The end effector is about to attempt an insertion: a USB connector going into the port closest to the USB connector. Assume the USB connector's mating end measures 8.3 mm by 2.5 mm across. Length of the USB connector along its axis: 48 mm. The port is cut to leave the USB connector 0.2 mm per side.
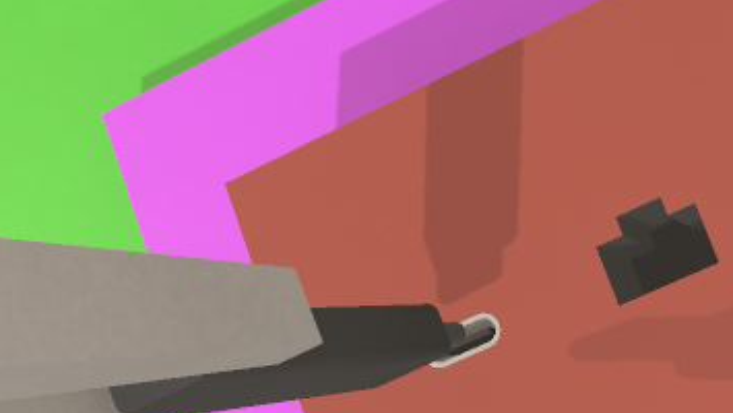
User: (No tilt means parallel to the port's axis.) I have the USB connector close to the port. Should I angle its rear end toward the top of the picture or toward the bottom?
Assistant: Top
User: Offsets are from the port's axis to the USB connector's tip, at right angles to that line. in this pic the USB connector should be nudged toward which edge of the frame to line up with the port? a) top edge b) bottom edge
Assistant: a
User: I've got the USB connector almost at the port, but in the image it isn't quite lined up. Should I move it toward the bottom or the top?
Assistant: top
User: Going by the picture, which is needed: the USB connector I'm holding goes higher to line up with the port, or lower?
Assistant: higher
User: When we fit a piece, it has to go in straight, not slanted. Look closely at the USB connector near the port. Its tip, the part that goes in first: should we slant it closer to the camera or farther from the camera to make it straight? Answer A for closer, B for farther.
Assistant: B
